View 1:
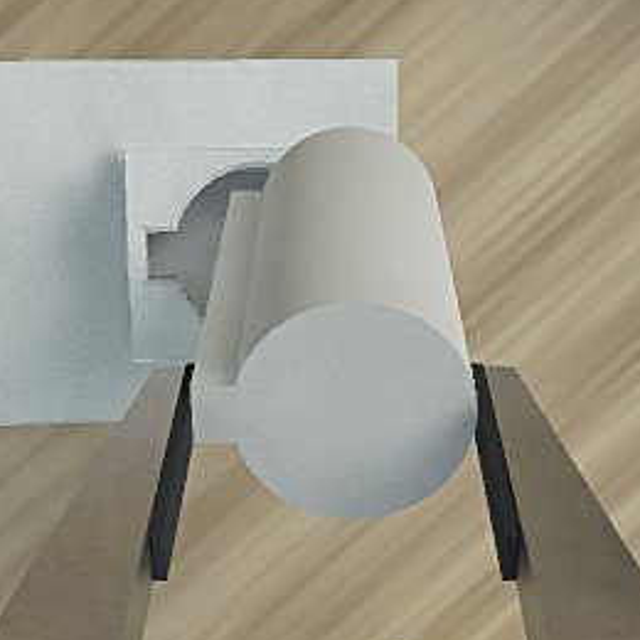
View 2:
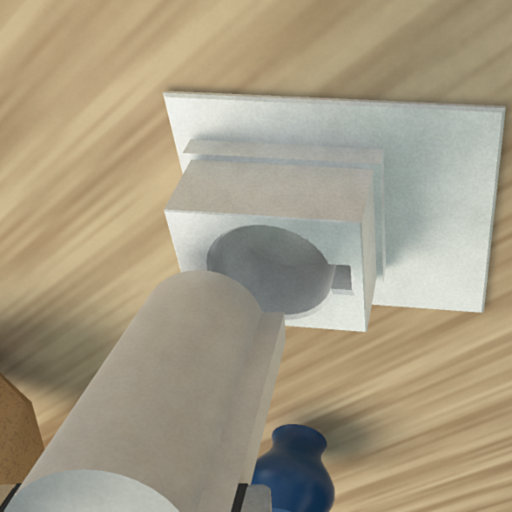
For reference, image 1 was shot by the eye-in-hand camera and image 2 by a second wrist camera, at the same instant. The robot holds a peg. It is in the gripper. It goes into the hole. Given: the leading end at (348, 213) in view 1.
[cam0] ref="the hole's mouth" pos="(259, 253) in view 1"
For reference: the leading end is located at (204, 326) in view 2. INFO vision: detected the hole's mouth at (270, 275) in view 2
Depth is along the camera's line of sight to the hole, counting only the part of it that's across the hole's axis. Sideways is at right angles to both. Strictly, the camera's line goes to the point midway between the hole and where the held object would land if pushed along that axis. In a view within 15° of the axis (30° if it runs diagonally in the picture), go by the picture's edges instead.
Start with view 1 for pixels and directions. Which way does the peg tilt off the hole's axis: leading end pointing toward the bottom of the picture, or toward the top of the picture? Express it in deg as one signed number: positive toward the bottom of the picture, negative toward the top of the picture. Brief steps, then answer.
Leading end at (348, 213)
50 mm back along its center line: (351, 327)
If it were straight, that would be at (393, 211)
The difference has a component of 116.1 px toward the bottom of the picture
At about 6.86 px/mm, that's 116.1 / 6.86 = 16.9 mm
Its back end leans asin(16.9 / 50) = 20° that way, so its leading end points toward the top of the picture
Answer: -20
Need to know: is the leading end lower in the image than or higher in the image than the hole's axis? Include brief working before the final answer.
Leading end at (348, 213), hole at (259, 253)
Gap along the axis ≈ 13.3 mm
Pushed straight in, it lands at (339, 213)
Its miss has a component of 40.3 px toward the top of the picture
Scale that way ≈ 5.28 px/mm
Offset = 40.3 / 5.28 = 7.6 mm
Answer: higher
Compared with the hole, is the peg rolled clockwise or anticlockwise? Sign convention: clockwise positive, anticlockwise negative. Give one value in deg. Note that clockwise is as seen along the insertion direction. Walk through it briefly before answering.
Across its leading end, its midline runs from (246, 213) to (451, 213)
Matched to the hole, that would run from (246, 212) to (451, 213)
So it's rolled about 0°
Answer: 0
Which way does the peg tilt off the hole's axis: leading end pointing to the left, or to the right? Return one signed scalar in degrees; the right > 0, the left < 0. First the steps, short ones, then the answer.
Leading end at (348, 213)
50 mm back along its center line: (351, 327)
If it were straight, that would be at (393, 211)
The difference has a component of 38.0 px to the left
At about 6.75 px/mm, that's 38.0 / 6.75 = 5.6 mm
Its back end leans asin(5.6 / 50) = 6° that way, so its leading end points to the right
Answer: 6
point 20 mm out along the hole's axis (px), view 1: (266, 256)
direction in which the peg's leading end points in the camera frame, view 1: [0.00, -0.47, 0.88]
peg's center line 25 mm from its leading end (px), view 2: (179, 377)
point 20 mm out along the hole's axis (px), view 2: (251, 330)
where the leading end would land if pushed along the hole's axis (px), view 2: (218, 290)
